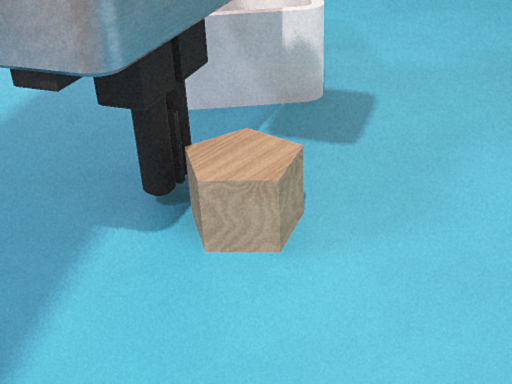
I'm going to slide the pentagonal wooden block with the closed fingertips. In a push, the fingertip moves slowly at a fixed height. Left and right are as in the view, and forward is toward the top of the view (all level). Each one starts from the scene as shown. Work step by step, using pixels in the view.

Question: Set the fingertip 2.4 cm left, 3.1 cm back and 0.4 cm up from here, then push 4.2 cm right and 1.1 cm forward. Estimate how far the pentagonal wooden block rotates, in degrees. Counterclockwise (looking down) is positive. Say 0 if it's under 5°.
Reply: Center of mass: (244, 190)
Path: (95, 213) to (207, 194)
Looking along the push, its line passes 1.1 cm left of the center of mass.
Pushing on the left turns it clockwise.
Answer: -24

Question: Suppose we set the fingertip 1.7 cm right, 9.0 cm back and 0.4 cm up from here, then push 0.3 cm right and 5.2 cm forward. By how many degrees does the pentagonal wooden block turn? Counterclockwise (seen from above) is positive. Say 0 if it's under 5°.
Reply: Center of mass: (244, 190)
Path: (188, 317) to (209, 220)
Looking along the push, its line passes 1.2 cm left of the center of mass.
Pushing on the left turns it clockwise.
Answer: -30

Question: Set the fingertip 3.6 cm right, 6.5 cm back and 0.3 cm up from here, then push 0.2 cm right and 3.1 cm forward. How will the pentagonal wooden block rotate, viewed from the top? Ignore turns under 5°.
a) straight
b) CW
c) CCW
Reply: Center of mass: (244, 190)
Path: (255, 265) to (260, 213)
Looking along the push, its line passes 0.6 cm right of the center of mass.
Pushing on the right turns it counterclockwise.
Answer: c
